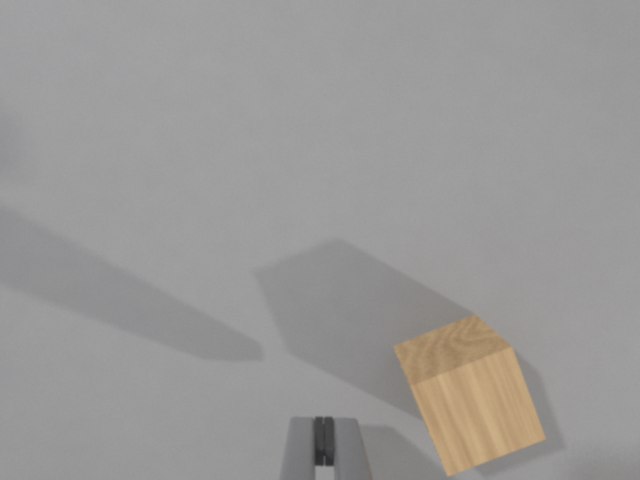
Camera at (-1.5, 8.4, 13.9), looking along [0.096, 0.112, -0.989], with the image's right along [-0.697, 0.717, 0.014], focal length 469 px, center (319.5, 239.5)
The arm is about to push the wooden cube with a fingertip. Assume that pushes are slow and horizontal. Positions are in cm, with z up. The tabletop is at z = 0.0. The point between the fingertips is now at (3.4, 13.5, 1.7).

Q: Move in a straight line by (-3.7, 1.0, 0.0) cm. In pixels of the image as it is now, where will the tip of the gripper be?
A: (441, 357)

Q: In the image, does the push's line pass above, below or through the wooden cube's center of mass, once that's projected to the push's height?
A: Above it

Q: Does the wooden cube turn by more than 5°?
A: Yes.

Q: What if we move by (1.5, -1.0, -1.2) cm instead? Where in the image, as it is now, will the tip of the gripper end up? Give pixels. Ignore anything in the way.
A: (266, 415)
